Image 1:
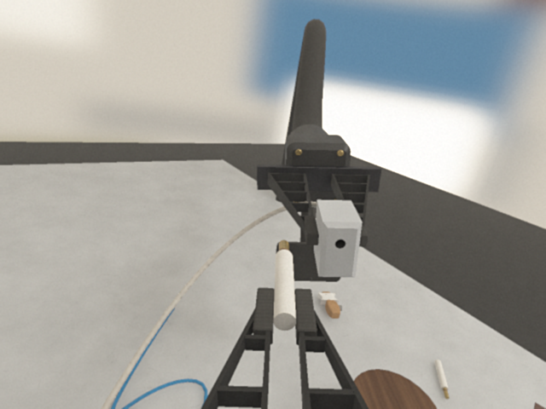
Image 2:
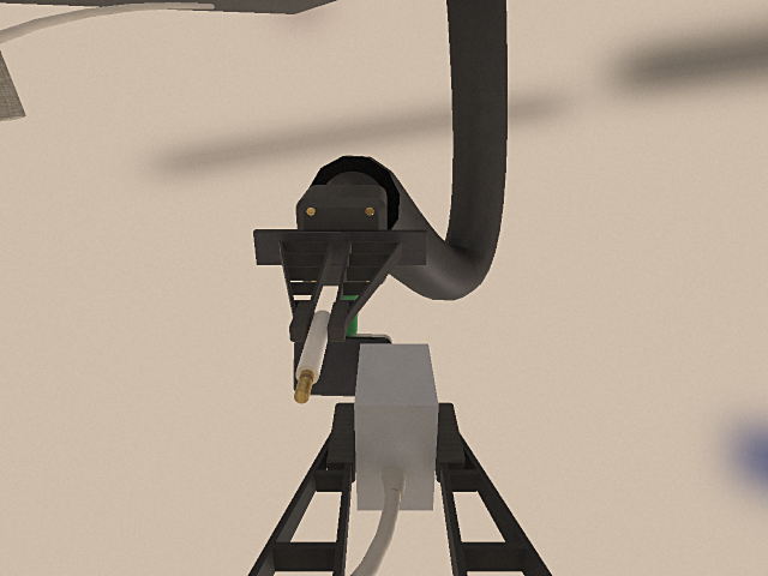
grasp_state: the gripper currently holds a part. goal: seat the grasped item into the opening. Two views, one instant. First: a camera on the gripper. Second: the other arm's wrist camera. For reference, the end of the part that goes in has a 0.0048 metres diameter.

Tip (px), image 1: (283,243)
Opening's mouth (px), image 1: (340,243)
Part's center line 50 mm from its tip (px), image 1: (284,310)
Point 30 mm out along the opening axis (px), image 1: (351,278)
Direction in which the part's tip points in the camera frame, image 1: [0.02, -0.38, 0.92]
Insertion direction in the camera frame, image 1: [0.02, -0.38, 0.92]
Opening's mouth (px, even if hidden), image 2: (392,400)
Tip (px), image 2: (301,397)
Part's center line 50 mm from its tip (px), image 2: (321,324)
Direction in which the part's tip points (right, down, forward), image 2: [0.00, 0.39, -0.92]
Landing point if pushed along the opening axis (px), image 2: (300,401)
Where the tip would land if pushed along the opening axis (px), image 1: (283,241)
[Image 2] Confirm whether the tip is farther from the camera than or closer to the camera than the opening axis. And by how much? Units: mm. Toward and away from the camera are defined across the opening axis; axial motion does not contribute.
Farther, 4.3 mm
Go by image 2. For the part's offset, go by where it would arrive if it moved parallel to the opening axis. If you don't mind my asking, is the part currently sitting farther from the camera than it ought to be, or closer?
farther
